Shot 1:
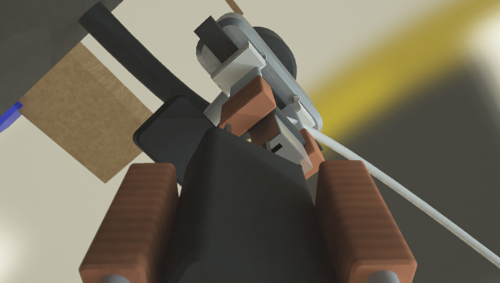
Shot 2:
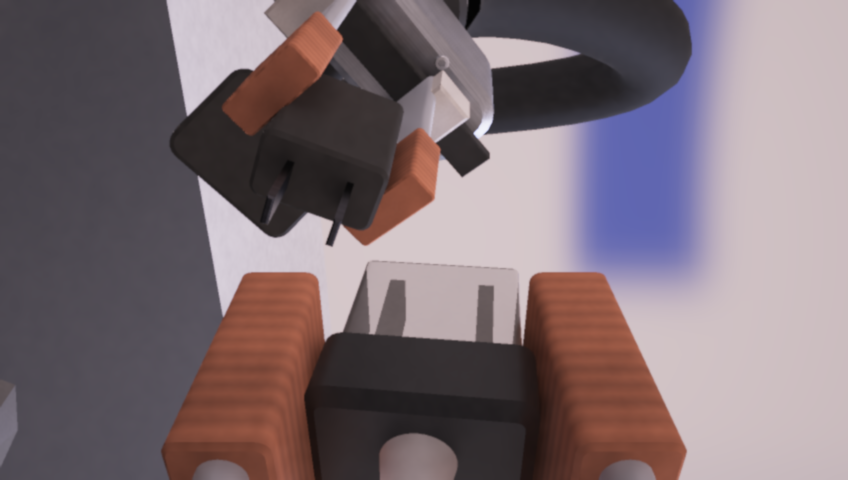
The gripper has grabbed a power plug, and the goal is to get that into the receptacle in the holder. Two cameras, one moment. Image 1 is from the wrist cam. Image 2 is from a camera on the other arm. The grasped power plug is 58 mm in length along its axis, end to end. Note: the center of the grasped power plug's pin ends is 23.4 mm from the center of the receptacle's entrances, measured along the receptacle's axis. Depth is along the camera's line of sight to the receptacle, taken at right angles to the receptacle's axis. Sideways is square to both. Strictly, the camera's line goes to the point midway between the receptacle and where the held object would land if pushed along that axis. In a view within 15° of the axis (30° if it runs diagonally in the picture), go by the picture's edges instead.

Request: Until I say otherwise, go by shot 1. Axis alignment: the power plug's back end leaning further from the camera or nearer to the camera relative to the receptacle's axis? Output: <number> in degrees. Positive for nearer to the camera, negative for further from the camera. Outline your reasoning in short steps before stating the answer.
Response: If it were straight, the power plug would be seen about 29° from end-on
It's seen about 27° from end-on
Its back end leans 29 - 27 = 2° nearer to the camera, so its leading end points further from the camera
Final answer: 2
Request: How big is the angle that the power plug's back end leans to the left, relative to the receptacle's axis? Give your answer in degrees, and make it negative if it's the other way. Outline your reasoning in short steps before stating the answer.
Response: Leading end at (243, 141)
50 mm back along its center line: (249, 275)
If it were straight, that would be at (267, 279)
The difference has a component of 15.6 px to the left
At about 5.85 px/mm, that's 15.6 / 5.85 = 2.7 mm
Its back end leans asin(2.7 / 50) = 3° that way, so its leading end points to the right
Final answer: 3
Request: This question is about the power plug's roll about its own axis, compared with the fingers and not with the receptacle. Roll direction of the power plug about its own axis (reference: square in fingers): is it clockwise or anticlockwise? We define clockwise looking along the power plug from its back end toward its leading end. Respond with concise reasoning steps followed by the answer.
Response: Across its leading end, its midline runs from (221, 131) to (264, 151)
Square in the fingers, that would run from (219, 141) to (267, 140)
So it's rolled about 29° clockwise
Final answer: clockwise
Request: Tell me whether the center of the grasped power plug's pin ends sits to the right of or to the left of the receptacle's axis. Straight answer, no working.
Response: left
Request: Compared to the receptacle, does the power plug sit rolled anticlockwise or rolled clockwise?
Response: anticlockwise
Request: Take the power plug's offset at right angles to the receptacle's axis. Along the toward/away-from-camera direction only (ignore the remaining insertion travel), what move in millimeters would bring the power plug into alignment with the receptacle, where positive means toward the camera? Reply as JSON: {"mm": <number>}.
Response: {"mm": -25.8}
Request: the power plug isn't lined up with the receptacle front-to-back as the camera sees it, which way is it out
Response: forward, toward the camera
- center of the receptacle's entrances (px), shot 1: (284, 160)
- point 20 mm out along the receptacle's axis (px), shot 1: (294, 192)
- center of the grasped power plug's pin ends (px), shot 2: (300, 222)
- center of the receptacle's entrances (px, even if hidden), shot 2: (441, 302)
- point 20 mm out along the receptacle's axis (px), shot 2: (451, 235)
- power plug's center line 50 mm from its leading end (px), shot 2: (344, 124)
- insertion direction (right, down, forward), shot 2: [-0.11, 0.50, -0.86]
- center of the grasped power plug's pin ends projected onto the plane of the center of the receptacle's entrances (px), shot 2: (256, 295)
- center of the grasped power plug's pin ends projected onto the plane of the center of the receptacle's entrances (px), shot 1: (238, 109)
